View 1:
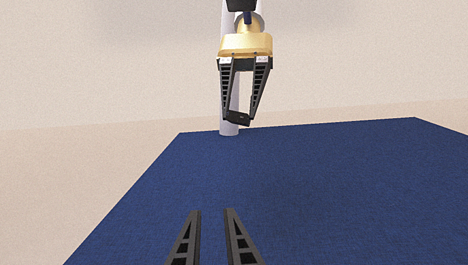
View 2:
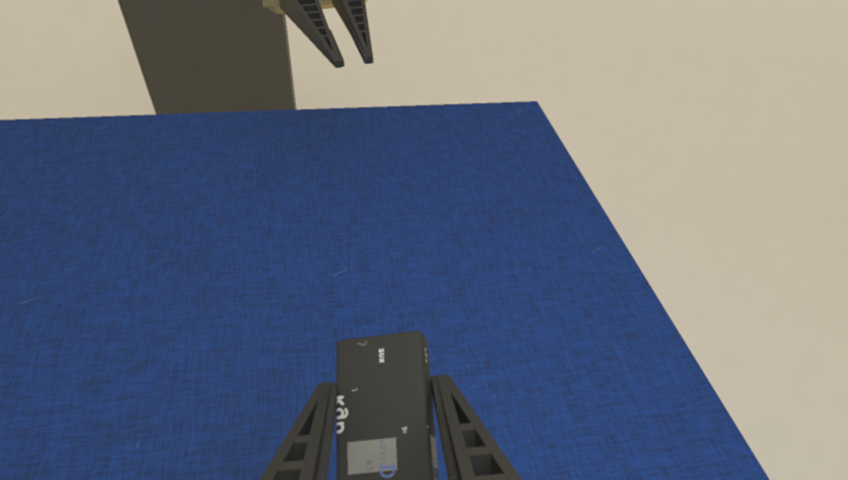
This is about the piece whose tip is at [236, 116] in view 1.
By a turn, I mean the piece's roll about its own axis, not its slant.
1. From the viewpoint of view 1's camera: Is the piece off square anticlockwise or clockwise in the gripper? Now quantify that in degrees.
clockwise, 12 deg
